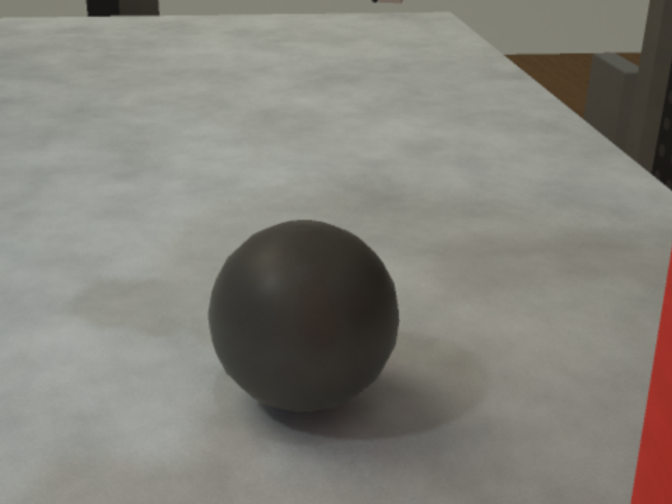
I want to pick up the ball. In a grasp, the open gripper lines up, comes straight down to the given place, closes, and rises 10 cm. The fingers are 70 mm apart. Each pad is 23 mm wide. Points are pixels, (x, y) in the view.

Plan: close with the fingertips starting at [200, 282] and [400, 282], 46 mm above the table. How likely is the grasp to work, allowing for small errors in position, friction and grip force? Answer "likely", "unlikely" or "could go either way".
could go either way
